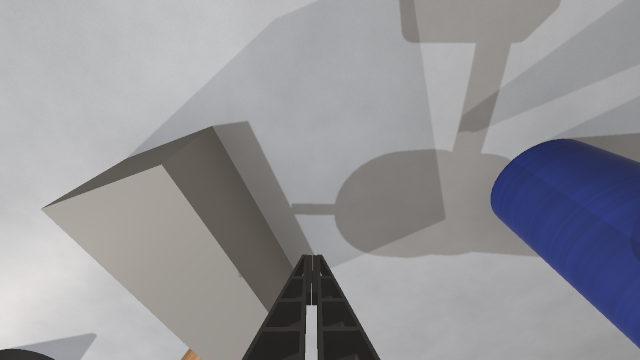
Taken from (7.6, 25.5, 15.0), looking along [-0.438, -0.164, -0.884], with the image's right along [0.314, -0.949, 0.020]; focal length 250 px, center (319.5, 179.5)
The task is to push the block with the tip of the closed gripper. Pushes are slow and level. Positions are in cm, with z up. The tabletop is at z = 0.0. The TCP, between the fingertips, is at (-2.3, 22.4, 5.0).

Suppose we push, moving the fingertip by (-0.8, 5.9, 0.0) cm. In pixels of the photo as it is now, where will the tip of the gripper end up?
(200, 248)

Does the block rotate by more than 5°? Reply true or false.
true

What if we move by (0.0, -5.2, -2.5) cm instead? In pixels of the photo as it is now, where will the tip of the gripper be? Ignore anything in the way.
(386, 249)

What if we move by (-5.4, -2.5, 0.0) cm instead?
(324, 326)
